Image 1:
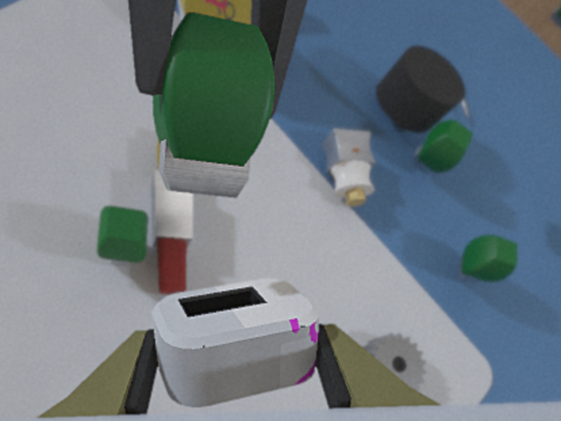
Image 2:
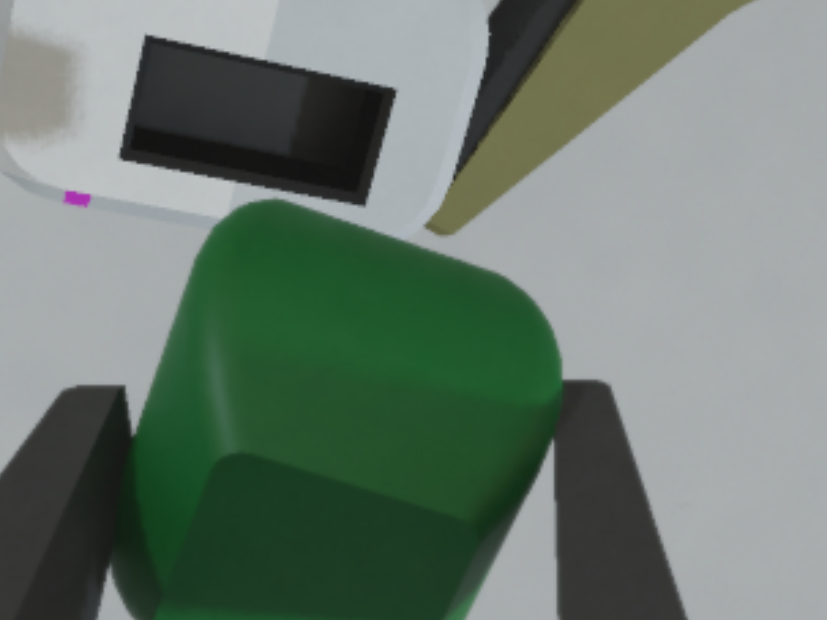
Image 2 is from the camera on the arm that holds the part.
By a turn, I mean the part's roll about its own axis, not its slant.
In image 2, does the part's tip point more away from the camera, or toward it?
away
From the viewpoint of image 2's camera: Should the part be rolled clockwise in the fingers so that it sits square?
no
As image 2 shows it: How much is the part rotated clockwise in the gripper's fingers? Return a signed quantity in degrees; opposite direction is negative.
22
